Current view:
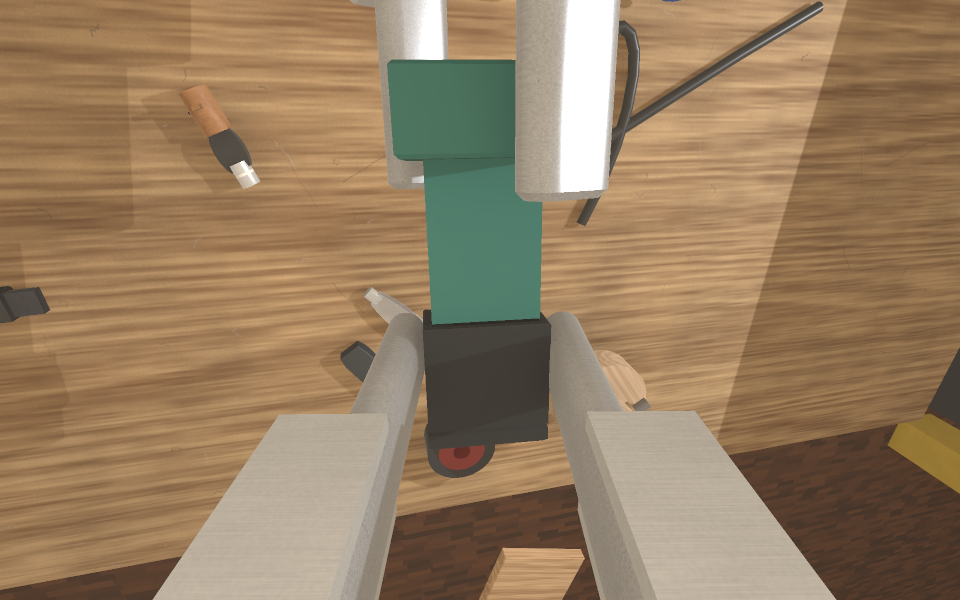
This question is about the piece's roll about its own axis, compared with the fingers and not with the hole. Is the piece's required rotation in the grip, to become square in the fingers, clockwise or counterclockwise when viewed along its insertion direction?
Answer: Counterclockwise
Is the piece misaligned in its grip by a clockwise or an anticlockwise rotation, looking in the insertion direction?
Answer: Clockwise
